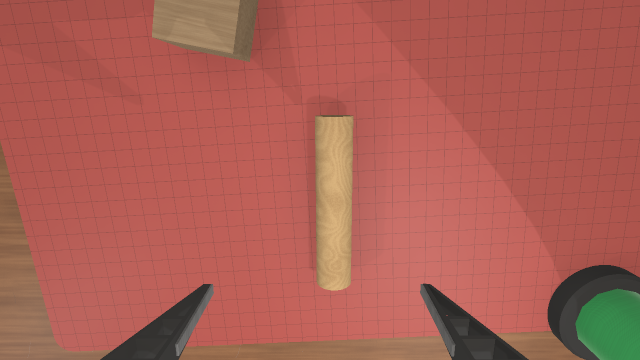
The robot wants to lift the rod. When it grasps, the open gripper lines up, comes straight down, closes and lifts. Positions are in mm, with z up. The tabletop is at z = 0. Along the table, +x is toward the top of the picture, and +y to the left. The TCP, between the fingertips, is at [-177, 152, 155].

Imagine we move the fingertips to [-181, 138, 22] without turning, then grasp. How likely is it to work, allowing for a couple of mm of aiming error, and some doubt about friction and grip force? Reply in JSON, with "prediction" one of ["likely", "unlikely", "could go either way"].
{"prediction": "could go either way"}

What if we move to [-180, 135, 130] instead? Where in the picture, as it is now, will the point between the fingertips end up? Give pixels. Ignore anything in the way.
[351, 267]

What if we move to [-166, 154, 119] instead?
[313, 231]
